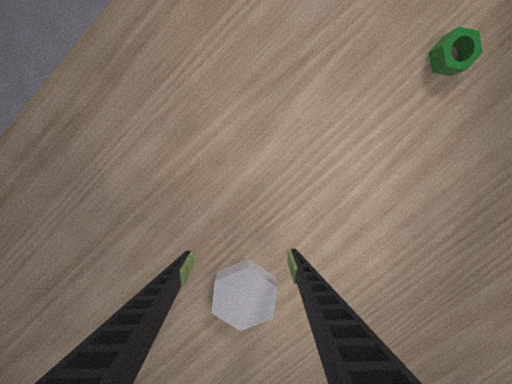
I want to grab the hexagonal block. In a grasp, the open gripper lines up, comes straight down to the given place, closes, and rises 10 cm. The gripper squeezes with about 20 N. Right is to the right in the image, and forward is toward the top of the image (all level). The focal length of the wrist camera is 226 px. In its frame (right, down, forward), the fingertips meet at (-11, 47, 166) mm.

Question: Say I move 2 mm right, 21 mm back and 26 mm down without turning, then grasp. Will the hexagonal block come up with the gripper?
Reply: No

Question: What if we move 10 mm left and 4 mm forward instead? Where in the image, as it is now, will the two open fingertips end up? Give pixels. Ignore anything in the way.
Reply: (181, 251) and (274, 249)
